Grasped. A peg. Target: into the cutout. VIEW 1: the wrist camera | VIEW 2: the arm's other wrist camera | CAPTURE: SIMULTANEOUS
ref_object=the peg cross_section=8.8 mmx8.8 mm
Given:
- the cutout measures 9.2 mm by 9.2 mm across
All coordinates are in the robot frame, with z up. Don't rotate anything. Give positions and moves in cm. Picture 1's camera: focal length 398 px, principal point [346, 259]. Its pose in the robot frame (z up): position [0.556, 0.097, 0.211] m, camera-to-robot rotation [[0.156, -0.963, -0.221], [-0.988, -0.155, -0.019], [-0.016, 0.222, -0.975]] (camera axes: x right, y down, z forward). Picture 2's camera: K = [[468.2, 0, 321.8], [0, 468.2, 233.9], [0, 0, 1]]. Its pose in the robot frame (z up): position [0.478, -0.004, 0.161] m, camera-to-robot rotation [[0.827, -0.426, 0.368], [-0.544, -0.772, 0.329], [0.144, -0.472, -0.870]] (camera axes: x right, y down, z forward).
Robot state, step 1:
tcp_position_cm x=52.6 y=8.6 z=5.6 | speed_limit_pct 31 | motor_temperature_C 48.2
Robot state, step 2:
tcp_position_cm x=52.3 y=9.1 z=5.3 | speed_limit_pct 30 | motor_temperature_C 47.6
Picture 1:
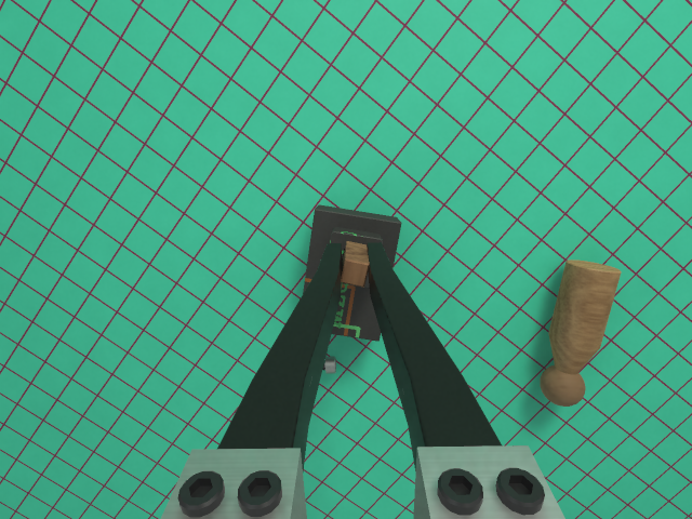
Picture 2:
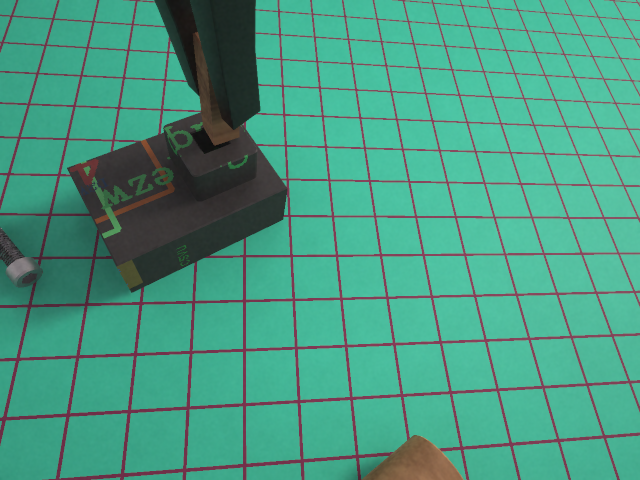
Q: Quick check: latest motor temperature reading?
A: 47.6 C
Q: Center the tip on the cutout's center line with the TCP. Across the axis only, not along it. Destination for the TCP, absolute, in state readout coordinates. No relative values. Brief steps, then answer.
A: Now at x=52.3 y=9.1 z=5.3
Move by x=-0.4 y=0.0 z=0.0
x: 52.3 - 0.4 = 51.9
y: 9.1 + 0.0 = 9.1
z: 5.3 + 0.0 = 5.3
Answer: x=51.9 y=9.1 z=5.3
